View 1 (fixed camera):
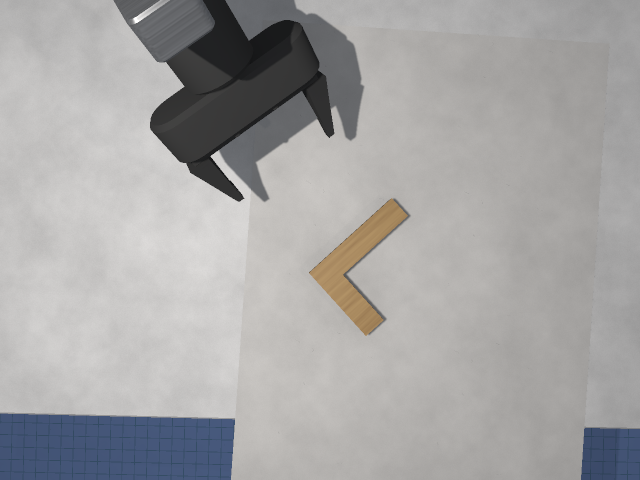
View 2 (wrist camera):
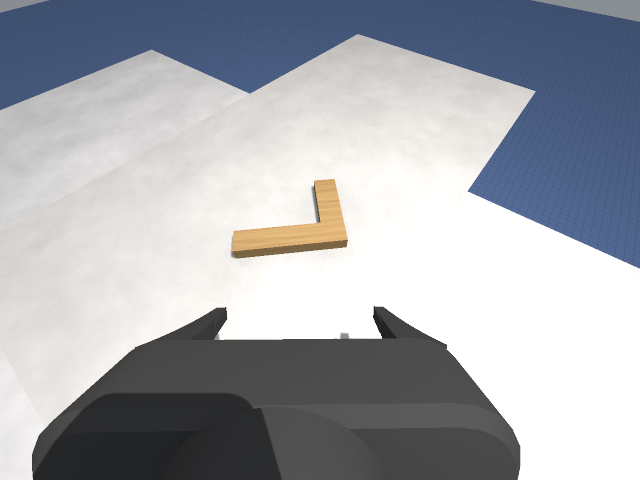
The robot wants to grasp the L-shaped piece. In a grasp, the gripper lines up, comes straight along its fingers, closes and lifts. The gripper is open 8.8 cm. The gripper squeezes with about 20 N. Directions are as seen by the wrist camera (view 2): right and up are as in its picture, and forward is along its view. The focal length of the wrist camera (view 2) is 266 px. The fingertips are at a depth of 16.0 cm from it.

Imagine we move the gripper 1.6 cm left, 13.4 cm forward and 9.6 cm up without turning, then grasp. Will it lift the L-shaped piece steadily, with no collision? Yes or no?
No

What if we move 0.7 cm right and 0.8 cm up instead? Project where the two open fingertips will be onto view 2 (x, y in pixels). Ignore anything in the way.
(238, 298) and (384, 297)

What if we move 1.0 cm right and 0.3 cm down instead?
(243, 317) and (390, 316)

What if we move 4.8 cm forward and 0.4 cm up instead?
(248, 290) and (361, 289)

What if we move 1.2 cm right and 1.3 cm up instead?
(247, 291) and (393, 290)

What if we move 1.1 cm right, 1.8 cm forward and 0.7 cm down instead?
(252, 316) and (384, 315)

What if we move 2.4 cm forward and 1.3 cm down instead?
(238, 322) and (365, 321)

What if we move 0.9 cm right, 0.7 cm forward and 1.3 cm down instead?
(245, 331) and (385, 330)

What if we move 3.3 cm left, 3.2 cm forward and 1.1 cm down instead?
(196, 316) and (319, 315)
